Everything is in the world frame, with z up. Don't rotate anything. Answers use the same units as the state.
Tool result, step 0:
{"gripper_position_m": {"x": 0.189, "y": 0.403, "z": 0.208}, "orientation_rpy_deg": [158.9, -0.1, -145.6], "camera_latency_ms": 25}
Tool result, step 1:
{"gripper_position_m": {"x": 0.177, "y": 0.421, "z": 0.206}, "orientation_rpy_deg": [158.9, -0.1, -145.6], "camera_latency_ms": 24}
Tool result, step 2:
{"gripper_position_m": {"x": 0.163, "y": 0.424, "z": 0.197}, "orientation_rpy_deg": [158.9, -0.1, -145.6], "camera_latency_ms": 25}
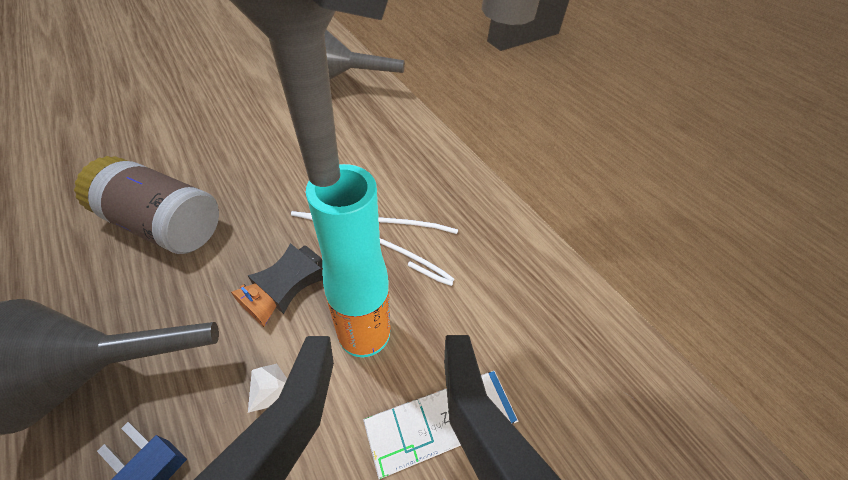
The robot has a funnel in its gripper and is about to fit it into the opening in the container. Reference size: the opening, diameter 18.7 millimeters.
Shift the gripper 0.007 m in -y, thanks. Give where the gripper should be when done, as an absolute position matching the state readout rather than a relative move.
{"x": 0.163, "y": 0.417, "z": 0.197}

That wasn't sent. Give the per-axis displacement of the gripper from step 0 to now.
{"x": -0.026, "y": 0.021, "z": -0.011}

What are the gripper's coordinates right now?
{"x": 0.163, "y": 0.424, "z": 0.197}

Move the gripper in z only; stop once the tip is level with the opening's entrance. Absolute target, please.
{"x": 0.163, "y": 0.424, "z": 0.193}

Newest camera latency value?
25 ms
